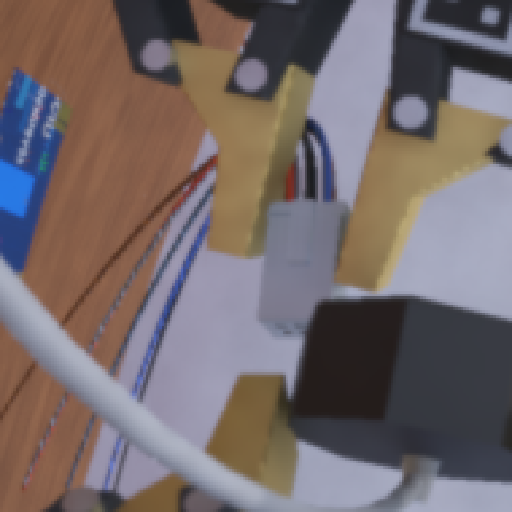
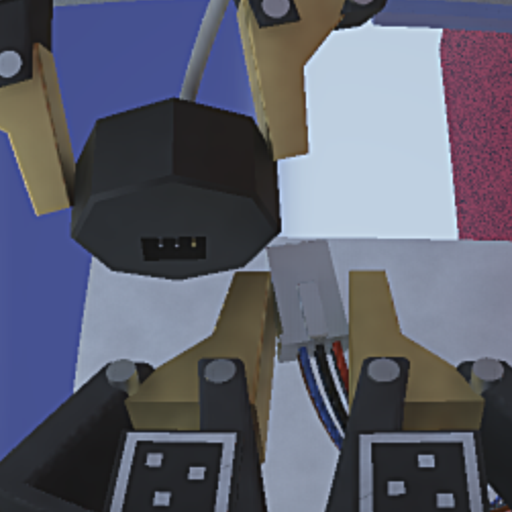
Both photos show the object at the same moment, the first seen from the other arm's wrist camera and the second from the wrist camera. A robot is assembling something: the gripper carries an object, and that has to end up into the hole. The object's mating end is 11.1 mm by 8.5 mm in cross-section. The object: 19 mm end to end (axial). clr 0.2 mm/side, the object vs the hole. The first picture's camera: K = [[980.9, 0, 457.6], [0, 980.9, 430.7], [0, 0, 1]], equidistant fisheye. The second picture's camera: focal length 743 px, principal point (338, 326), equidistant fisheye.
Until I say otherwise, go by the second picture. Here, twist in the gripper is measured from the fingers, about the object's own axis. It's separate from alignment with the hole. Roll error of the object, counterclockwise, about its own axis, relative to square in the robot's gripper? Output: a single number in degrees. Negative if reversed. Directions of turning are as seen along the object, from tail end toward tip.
-9.0
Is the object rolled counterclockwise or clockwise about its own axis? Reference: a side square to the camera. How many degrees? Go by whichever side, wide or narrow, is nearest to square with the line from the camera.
Clockwise, 10.1 degrees
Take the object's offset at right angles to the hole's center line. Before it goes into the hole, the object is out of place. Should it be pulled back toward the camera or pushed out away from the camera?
Pulled back
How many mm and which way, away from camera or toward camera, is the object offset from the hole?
2 mm away from the camera.
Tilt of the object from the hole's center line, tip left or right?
Left
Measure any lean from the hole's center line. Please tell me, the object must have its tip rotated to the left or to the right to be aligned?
To the right.
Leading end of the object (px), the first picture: (300, 329)
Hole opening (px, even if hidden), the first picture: (441, 350)
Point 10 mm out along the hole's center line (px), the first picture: (453, 285)
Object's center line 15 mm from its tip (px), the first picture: (309, 236)
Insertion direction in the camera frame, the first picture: [-0.17, 0.97, -0.20]
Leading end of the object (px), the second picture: (294, 253)
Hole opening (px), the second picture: (174, 249)
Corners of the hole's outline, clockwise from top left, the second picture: (140, 238), (206, 236), (205, 259), (144, 260)
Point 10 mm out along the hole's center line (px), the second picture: (174, 300)
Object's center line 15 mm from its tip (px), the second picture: (311, 328)
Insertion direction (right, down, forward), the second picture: [-0.10, -0.93, 0.36]
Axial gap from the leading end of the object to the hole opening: 1 mm
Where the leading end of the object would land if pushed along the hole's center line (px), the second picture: (294, 249)
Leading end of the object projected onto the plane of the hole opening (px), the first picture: (299, 335)
